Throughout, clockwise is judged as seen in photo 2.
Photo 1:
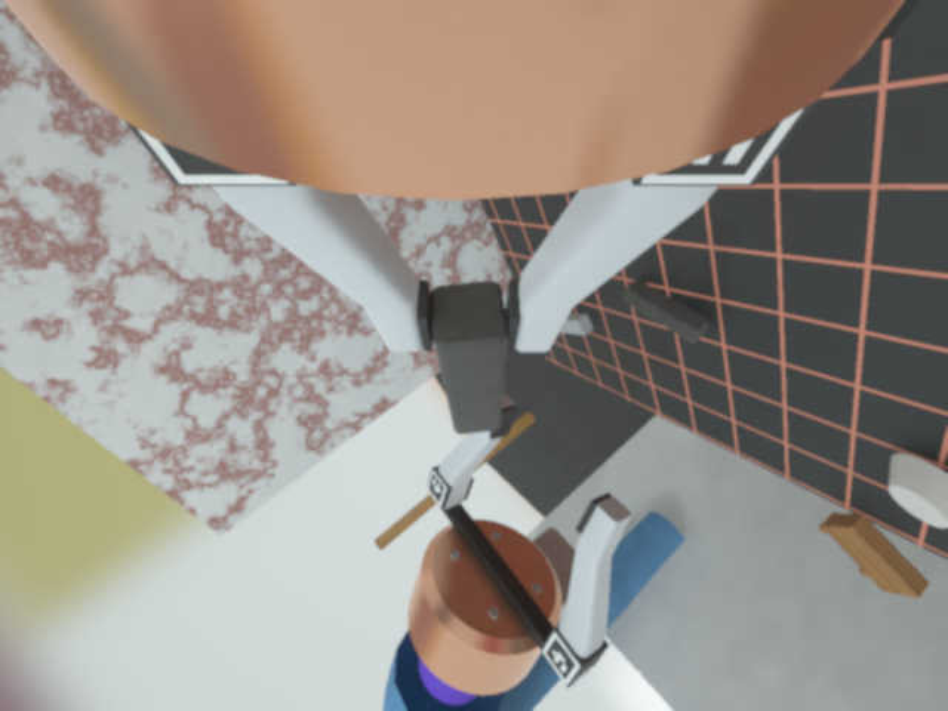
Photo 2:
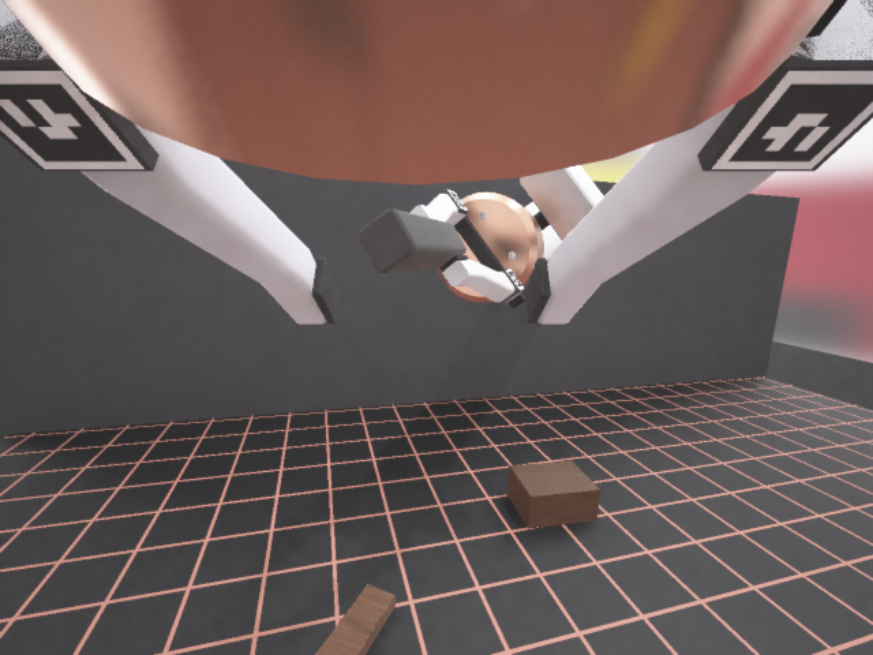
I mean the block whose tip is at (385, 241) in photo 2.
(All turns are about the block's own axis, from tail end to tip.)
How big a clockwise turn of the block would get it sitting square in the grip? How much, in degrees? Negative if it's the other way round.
-6.2
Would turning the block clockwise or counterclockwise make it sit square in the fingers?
counterclockwise
